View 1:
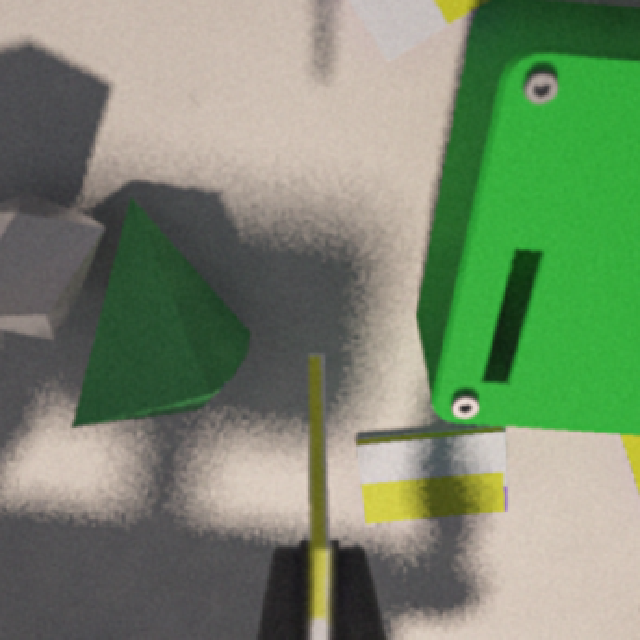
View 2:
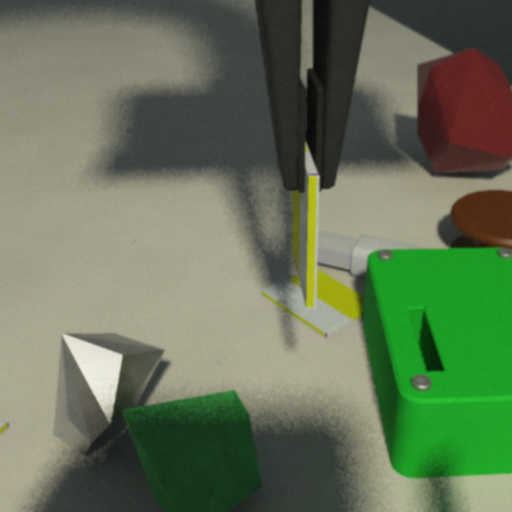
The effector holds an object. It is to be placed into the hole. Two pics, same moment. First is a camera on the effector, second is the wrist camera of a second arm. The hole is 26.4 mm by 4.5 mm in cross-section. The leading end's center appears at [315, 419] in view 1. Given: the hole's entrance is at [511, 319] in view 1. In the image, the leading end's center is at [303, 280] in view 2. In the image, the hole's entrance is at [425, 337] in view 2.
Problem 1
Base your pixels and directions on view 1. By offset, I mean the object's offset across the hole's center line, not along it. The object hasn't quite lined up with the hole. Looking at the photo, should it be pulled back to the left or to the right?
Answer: It should be pulled back to the right.
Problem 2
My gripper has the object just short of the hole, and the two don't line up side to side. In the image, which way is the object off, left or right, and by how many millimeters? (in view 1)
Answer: Left, 31.9 mm
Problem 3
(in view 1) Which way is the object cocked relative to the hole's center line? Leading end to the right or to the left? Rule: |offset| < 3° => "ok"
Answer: ok
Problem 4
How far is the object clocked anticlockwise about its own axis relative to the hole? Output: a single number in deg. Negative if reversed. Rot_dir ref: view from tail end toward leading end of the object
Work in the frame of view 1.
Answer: +5
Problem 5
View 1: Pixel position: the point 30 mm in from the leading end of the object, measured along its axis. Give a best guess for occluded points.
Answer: [319, 607]
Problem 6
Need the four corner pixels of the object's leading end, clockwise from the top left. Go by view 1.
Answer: [308, 353], [324, 353], [322, 480], [308, 480]
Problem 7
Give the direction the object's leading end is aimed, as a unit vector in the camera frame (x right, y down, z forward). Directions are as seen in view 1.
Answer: [0.00, -0.48, 0.88]
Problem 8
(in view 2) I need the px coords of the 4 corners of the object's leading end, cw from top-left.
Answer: [292, 254], [300, 253], [315, 309], [306, 310]
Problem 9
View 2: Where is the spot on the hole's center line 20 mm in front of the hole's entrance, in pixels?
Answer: [433, 271]
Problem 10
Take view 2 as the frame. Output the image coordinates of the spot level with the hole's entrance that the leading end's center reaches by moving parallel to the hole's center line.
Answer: [302, 352]
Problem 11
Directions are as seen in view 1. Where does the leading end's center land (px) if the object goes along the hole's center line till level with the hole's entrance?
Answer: [314, 328]
